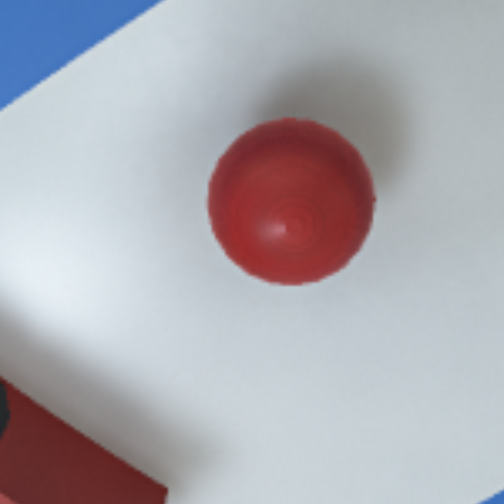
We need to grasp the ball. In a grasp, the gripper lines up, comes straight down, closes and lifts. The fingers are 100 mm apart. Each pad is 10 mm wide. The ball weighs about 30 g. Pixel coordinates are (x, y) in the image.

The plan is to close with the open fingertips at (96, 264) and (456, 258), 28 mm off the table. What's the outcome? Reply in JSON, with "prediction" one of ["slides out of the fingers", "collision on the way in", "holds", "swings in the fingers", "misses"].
{"prediction": "slides out of the fingers"}
